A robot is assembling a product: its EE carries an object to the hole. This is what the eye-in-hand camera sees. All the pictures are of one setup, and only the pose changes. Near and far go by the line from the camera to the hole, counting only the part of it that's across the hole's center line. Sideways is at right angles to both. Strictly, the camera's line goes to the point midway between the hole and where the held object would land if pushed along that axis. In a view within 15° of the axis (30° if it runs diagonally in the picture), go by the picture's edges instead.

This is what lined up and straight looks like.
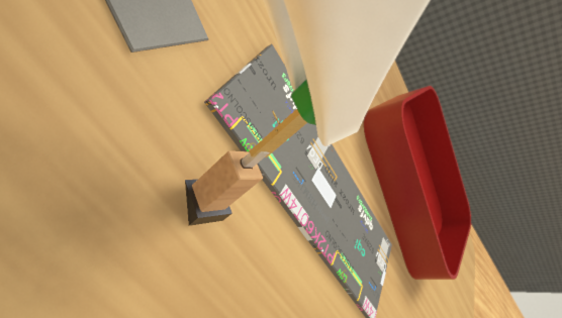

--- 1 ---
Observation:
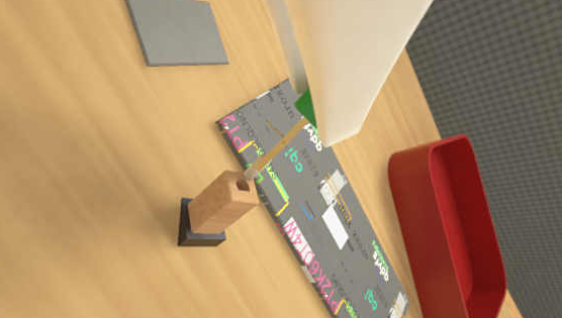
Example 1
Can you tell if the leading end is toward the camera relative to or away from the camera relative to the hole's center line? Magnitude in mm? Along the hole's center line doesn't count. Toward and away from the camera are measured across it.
away, 4 mm
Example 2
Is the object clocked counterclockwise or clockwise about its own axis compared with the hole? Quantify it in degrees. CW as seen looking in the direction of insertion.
counterclockwise, 42°
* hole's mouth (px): (243,186)

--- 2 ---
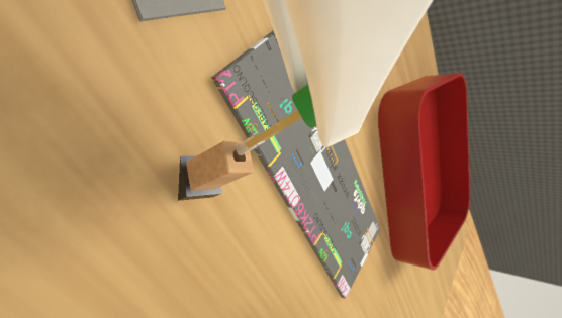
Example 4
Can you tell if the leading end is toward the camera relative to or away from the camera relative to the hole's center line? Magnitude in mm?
away, 1 mm
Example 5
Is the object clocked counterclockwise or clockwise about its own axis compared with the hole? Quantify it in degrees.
counterclockwise, 18°
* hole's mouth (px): (239,156)

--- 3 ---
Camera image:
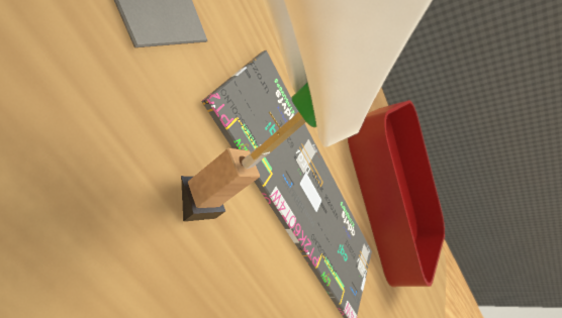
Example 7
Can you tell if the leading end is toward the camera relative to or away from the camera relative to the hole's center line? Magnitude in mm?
toward, 3 mm
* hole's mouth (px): (244,162)

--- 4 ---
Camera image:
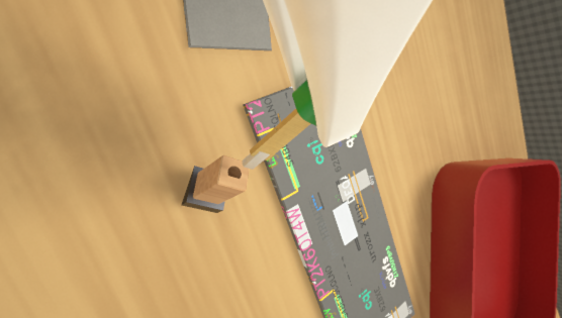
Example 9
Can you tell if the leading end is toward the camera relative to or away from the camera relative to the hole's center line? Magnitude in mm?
0 mm
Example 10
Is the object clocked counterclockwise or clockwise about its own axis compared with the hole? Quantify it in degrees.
counterclockwise, 7°
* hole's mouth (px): (234,173)

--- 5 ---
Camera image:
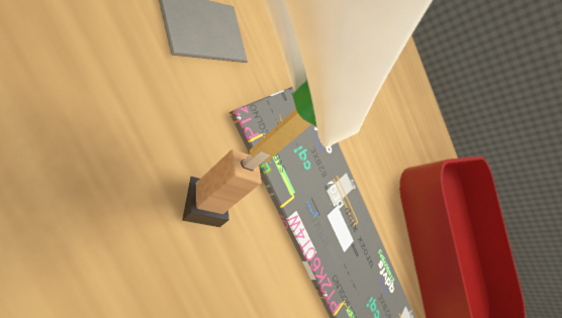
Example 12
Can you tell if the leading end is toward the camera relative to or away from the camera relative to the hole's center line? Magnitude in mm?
0 mm
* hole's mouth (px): (247,165)

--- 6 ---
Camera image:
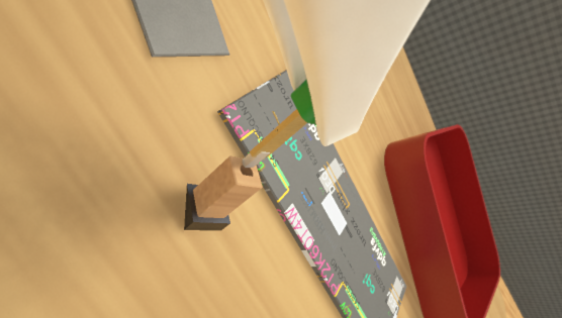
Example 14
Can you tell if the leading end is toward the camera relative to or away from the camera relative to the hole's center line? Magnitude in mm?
away, 2 mm
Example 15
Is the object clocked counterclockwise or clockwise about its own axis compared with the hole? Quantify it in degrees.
counterclockwise, 10°
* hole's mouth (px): (246,171)

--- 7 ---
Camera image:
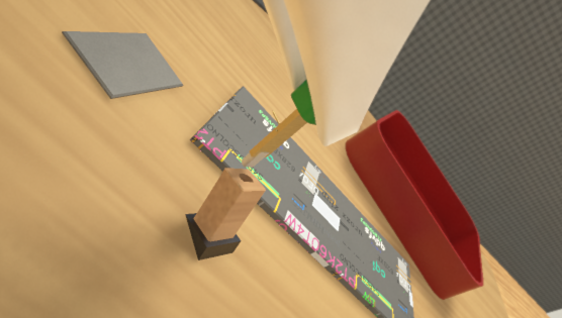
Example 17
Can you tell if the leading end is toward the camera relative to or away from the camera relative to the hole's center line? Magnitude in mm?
away, 4 mm
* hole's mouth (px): (246,178)
